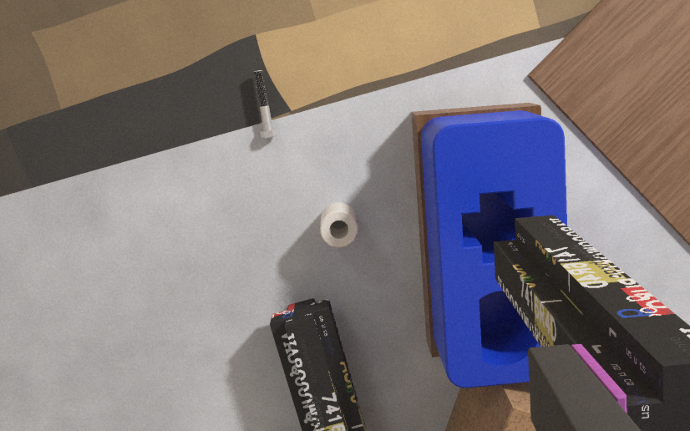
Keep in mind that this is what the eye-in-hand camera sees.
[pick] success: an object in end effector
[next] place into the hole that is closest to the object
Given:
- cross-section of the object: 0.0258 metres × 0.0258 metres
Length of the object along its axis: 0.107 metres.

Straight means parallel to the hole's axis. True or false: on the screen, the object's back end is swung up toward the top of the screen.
False
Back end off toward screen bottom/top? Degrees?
Toward screen bottom, 2°
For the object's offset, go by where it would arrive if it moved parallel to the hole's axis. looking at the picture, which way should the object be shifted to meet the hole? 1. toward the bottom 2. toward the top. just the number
1
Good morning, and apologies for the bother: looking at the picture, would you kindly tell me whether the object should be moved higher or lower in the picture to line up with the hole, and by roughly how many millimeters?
Lower, by 1 mm
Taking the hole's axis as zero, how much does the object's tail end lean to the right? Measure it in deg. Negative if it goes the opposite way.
0
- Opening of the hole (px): (498, 228)
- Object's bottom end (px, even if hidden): (534, 256)
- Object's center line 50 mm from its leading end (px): (587, 313)
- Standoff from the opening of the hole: 43 mm
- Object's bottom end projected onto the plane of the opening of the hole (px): (504, 226)
